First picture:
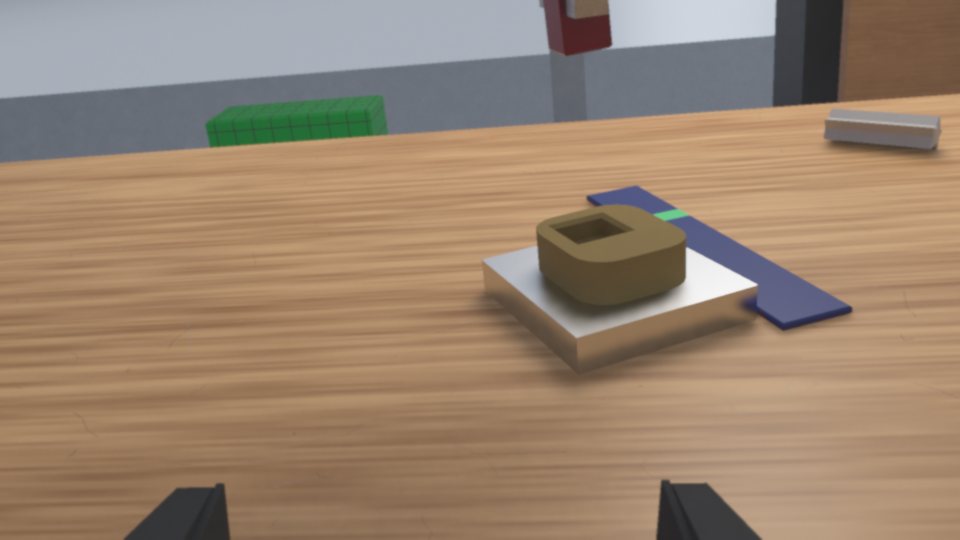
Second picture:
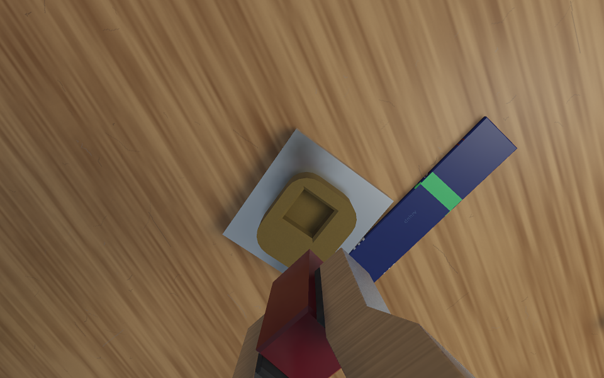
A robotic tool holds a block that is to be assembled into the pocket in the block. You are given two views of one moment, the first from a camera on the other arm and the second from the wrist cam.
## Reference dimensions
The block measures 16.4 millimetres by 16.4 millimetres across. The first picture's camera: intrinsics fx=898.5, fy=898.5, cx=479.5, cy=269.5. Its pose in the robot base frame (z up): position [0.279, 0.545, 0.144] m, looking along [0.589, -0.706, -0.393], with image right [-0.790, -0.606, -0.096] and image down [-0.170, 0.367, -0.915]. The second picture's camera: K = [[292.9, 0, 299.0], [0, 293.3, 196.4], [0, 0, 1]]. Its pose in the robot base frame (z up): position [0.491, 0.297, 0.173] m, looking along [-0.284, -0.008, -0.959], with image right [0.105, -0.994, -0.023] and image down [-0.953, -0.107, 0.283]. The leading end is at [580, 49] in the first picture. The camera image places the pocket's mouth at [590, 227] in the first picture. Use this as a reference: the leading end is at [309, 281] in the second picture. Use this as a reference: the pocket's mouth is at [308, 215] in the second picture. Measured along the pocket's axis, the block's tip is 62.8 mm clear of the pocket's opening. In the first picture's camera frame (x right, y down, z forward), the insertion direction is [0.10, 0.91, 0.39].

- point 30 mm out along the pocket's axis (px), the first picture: [586, 146]
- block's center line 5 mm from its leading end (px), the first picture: [578, 33]
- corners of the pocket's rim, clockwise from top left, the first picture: [553, 225], [601, 214], [629, 229], [579, 242]
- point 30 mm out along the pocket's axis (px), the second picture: [308, 239]
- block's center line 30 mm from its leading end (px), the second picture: [307, 352]
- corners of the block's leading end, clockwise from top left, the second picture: [276, 281], [309, 251], [342, 282], [309, 310]
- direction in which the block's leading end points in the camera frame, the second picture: [0.04, -0.24, 0.97]
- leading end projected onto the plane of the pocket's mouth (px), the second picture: [308, 214]
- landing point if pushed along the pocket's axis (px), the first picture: [589, 227]

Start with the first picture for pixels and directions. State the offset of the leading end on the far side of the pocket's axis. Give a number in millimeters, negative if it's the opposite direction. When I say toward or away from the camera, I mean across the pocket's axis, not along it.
0

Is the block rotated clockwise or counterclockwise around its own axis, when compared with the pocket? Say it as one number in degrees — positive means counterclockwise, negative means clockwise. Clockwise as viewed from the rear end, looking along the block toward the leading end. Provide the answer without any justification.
-9

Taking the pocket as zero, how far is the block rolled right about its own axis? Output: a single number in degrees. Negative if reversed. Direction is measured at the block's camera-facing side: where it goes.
-9

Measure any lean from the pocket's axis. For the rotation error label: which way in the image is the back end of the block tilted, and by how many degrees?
Left, 3°

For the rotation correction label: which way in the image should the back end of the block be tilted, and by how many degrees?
Right, 3°
